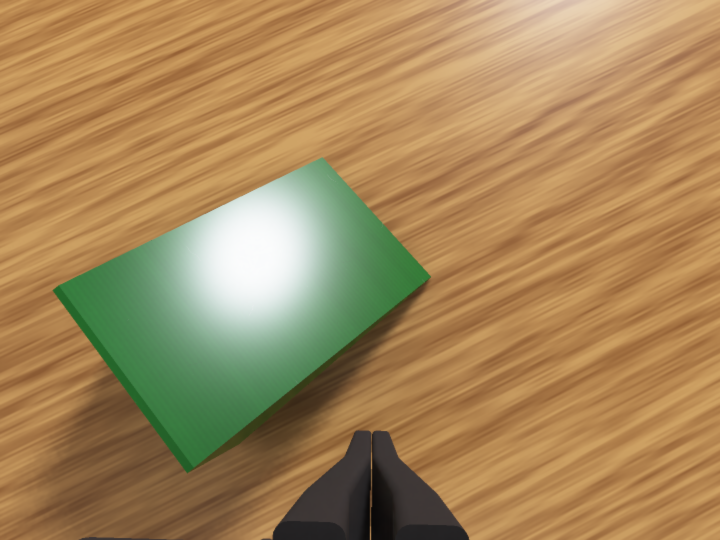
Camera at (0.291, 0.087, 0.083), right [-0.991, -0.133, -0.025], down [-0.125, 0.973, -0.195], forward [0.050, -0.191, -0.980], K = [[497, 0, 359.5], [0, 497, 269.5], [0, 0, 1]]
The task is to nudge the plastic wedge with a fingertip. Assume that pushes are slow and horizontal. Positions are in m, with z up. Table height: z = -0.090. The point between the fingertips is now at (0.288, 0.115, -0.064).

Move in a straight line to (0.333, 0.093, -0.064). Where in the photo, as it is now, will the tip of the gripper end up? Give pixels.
(227, 369)

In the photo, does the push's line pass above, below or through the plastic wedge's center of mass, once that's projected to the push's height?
Below it

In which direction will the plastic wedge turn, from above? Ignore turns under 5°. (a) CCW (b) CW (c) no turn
b

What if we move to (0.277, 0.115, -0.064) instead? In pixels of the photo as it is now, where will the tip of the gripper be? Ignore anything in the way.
(410, 476)

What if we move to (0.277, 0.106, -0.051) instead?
(419, 450)
